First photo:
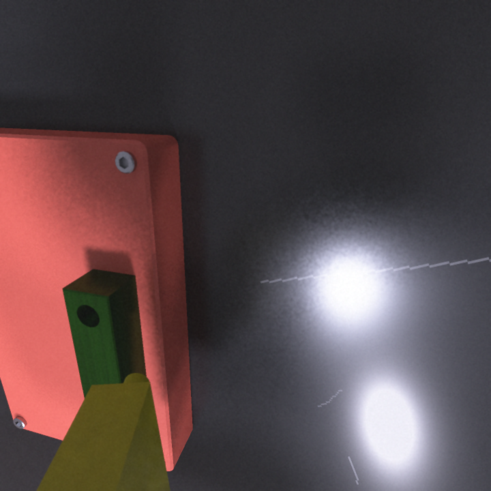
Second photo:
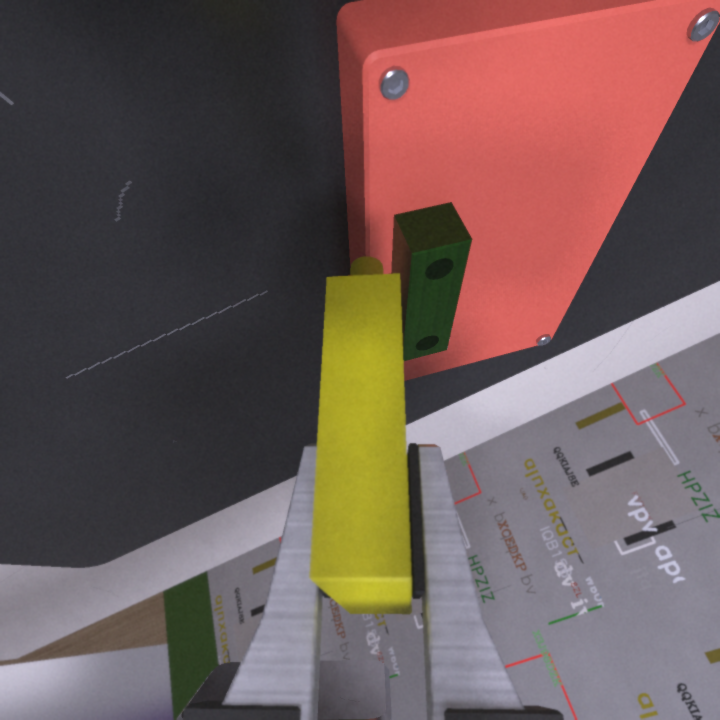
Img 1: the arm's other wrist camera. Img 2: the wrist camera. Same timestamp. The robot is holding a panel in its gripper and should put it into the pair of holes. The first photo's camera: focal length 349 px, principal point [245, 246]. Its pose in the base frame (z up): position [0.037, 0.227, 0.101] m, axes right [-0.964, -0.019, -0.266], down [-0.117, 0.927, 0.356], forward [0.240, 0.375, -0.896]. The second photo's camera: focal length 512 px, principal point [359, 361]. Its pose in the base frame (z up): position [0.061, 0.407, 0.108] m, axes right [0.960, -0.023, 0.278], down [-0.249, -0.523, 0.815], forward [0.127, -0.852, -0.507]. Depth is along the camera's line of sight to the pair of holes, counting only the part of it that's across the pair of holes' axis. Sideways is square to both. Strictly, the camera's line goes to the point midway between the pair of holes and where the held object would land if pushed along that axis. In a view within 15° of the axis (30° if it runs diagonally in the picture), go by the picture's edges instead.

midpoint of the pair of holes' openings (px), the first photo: [96, 362]
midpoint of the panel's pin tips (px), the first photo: [146, 426]
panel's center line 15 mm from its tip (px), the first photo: [132, 478]
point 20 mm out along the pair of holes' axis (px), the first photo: [42, 416]
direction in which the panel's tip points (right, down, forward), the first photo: [-0.03, -0.36, 0.93]
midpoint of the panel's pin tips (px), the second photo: [372, 311]
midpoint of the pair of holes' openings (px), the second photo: [432, 309]
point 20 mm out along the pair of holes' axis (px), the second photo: [461, 372]
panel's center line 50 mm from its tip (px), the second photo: [372, 532]
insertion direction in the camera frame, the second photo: [-0.28, -0.82, 0.51]
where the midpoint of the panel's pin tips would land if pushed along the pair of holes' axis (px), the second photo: [365, 293]
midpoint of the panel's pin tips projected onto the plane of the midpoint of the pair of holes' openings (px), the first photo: [156, 411]

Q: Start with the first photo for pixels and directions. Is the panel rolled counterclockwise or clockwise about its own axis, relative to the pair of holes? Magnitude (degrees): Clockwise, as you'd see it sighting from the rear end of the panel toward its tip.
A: counterclockwise, 4°

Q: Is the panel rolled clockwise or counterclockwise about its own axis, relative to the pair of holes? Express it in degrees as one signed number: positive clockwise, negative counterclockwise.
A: -4

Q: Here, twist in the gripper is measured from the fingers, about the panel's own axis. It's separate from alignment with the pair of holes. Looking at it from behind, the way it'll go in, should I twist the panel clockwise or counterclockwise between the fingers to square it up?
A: clockwise

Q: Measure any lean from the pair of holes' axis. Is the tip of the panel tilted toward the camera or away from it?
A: away

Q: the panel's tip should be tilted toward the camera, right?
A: yes
